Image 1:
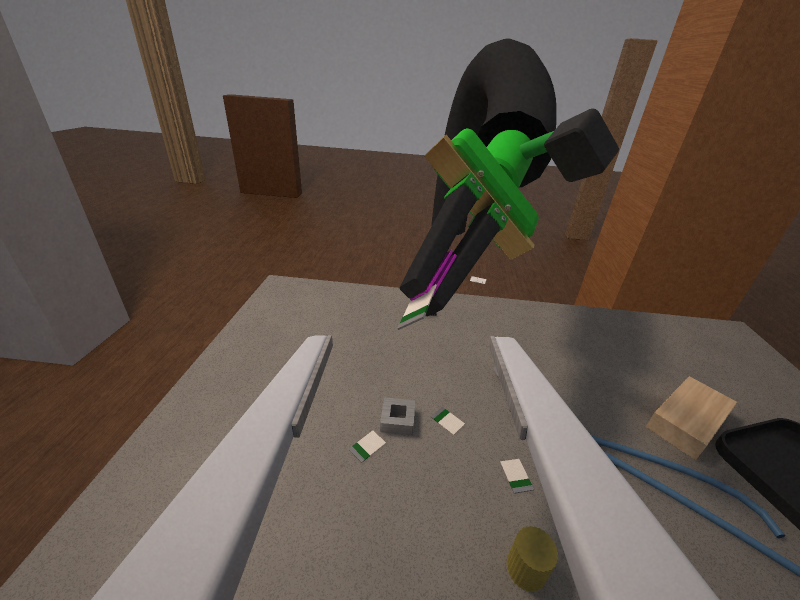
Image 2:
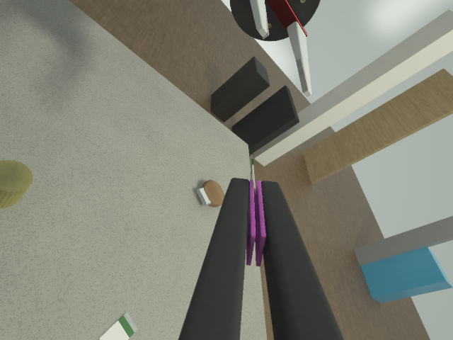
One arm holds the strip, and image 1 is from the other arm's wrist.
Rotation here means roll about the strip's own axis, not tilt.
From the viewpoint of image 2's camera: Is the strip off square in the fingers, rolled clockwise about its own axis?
No
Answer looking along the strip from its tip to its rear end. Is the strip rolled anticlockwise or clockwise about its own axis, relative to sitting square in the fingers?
Clockwise
